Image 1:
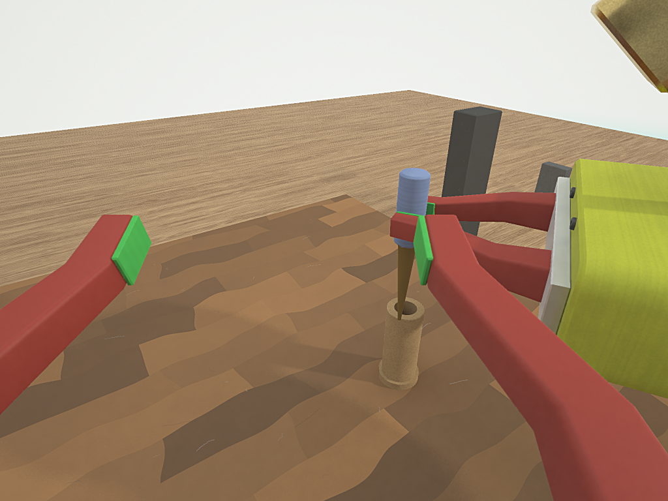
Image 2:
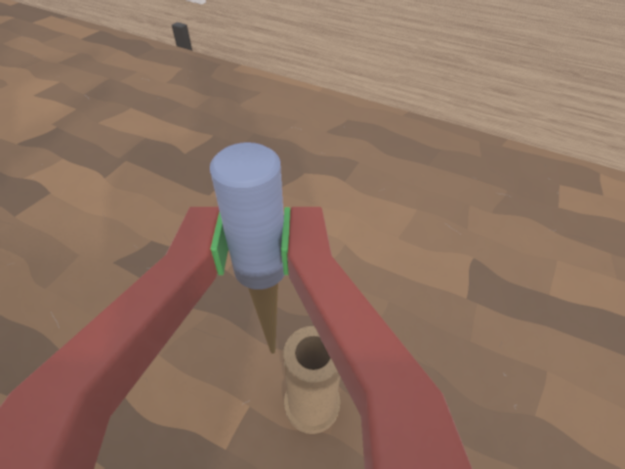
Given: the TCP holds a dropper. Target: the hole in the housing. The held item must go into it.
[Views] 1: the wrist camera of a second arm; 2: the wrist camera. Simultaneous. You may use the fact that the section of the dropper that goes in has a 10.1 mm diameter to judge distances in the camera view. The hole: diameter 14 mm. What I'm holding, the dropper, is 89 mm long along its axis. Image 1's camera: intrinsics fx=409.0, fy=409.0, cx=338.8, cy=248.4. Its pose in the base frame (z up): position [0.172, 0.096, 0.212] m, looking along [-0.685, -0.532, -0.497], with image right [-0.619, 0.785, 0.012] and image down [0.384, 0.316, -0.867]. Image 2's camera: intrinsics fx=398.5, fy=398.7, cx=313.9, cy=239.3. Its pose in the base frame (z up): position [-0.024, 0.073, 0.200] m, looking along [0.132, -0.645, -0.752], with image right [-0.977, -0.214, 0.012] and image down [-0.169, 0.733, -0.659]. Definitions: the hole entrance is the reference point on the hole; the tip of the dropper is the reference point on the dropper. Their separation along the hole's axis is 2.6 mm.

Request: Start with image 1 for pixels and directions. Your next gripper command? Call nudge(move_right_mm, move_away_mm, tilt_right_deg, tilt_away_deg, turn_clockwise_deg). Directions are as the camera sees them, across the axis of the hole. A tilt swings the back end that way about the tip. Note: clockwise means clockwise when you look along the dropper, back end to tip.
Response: nudge(3.0, 15.0, 0, 0, 0)
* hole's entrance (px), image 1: (405, 307)
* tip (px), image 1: (399, 319)
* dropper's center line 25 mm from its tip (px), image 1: (403, 283)
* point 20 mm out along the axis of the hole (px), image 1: (408, 280)
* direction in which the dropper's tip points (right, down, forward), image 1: [-0.01, 0.87, 0.50]
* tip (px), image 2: (272, 351)
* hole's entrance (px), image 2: (313, 352)
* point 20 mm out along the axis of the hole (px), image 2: (313, 326)
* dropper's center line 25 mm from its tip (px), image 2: (267, 317)
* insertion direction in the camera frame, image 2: [-0.01, 0.66, 0.75]
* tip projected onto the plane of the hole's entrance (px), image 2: (273, 354)
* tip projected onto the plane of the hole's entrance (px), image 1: (398, 322)
